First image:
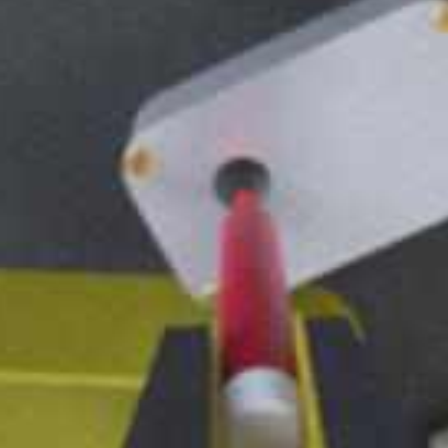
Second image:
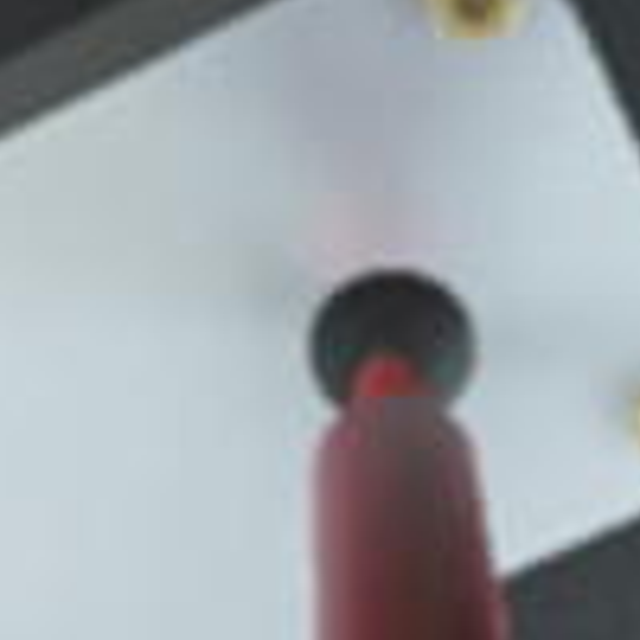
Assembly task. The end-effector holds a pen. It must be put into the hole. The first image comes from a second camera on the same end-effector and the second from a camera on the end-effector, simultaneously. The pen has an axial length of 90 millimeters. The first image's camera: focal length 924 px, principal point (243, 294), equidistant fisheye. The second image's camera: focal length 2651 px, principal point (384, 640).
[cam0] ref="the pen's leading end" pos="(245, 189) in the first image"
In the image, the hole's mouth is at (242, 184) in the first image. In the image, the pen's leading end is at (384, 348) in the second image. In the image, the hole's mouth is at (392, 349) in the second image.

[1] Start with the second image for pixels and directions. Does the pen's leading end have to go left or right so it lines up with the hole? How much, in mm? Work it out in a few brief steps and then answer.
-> Leading end at (384, 348), hole at (392, 349)
Gap along the axis ≈ 1.4 mm
Pushed straight in, it lands at (384, 342)
Its miss has a component of 7.3 px left
Scale that way ≈ 13.64 px/mm
Offset = 7.3 / 13.64 = 0.5 mm
=> right, 0.5 mm
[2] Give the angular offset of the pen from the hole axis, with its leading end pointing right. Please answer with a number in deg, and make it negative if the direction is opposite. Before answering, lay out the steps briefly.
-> Leading end at (384, 348)
30 mm back along its center line: (398, 510)
If it were straight, that would be at (397, 511)
The difference has a component of 0.8 px right
At about 15.97 px/mm, that's 0.8 / 15.97 = 0.1 mm
Its back end leans asin(0.1 / 30) = 0° that way
=> 0
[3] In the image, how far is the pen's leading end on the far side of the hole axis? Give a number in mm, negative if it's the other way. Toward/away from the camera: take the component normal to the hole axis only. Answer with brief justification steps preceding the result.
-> The second image: leading end at (384, 348), hole at (392, 349)
The first image: leading end at (245, 189), hole at (242, 184)
Let g be the gap along the axis, d the offset away from the second image's camera, and s the offset to the right in the second image
s ≈ -0.5 mm
In the second image it looks -0.1 mm out along the axis: 0.34 g + 0.94 d = -0.1
In the first image it looks 1.0 mm out along the axis: 0.33 g - 0.94 d + 0.01 s = 1.0
Solving: g = 1.4 mm, d = -0.6 mm
=> -0.6
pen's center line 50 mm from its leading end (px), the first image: (253, 294)
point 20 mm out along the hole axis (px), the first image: (244, 219)
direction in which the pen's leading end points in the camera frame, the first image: [-0.02, -0.44, 0.90]
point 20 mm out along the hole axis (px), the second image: (401, 452)
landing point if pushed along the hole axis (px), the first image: (245, 187)
